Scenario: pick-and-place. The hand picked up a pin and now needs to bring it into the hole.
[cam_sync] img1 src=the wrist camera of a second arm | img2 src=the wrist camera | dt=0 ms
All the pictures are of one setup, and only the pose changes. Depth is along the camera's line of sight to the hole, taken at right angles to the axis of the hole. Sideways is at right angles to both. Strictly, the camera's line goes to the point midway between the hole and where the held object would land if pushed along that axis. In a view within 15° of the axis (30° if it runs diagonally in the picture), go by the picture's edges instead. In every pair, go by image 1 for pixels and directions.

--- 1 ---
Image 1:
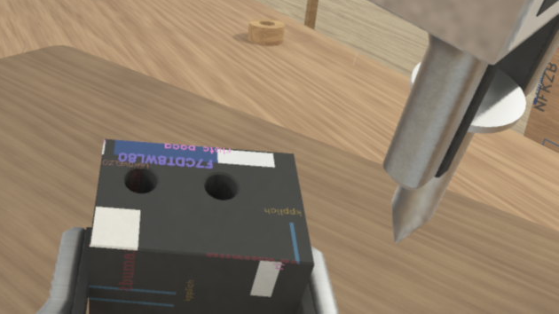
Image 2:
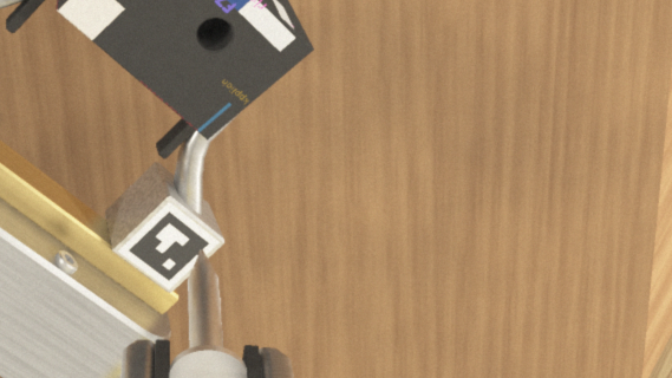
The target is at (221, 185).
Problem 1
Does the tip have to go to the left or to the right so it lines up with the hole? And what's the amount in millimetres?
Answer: 27.8 mm left

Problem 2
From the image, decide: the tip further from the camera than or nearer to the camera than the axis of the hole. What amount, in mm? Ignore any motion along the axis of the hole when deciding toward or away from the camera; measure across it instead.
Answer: 16.1 mm nearer

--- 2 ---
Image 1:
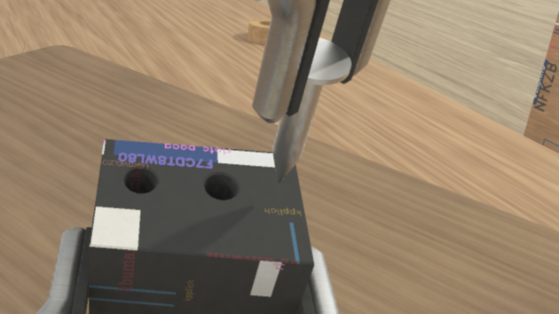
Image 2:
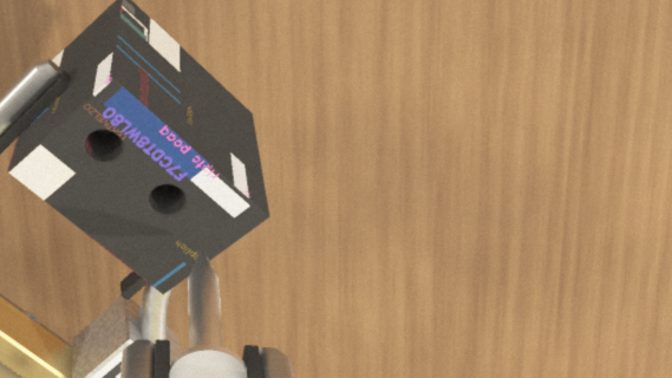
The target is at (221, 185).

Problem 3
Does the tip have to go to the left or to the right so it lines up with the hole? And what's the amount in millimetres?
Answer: 9.9 mm left

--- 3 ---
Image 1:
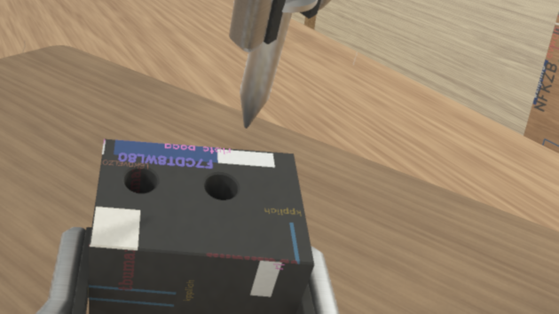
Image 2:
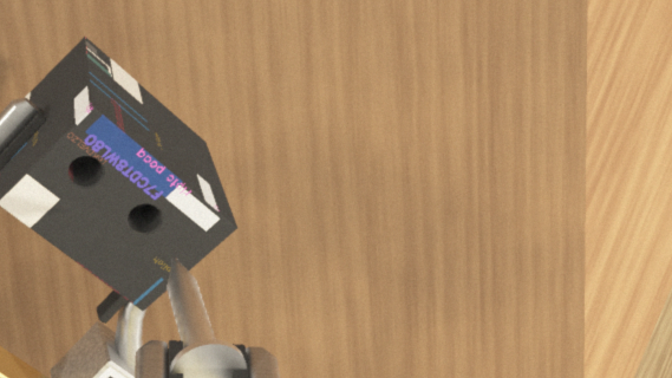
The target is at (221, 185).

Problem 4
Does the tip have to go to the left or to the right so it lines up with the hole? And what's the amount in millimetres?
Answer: 2.2 mm left

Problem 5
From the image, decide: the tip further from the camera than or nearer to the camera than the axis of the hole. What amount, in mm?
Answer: 3.1 mm further

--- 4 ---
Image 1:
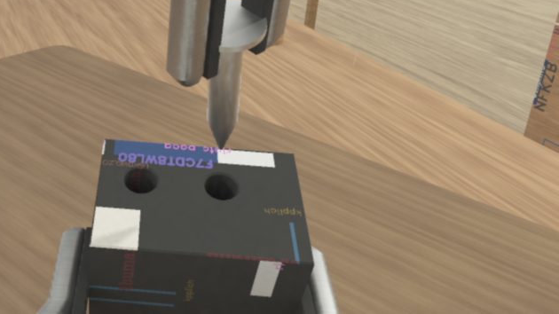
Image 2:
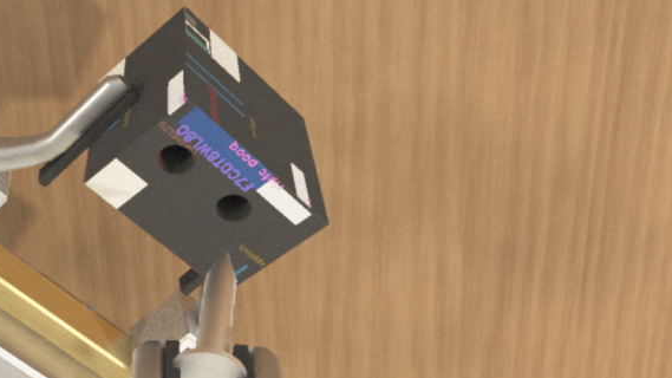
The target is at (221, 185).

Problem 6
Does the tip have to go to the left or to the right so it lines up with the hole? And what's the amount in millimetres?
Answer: 1.4 mm right

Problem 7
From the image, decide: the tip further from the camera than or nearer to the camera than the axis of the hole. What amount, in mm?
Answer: 1.5 mm nearer

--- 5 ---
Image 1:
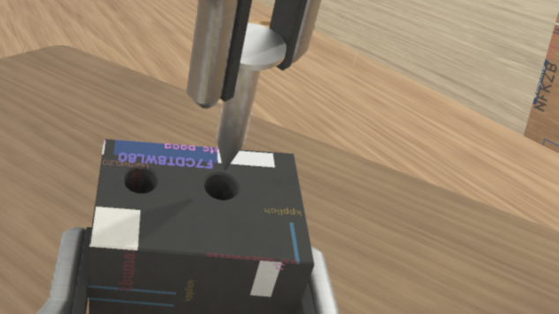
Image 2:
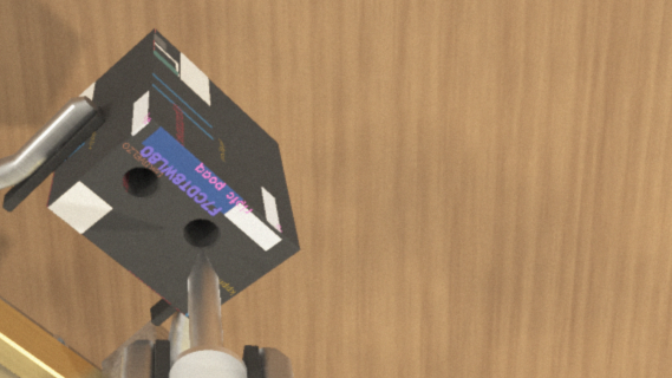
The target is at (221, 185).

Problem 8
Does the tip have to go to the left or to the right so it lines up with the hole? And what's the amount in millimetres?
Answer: 0.0 mm

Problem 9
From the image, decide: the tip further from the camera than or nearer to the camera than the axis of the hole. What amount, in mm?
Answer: 0.0 mm
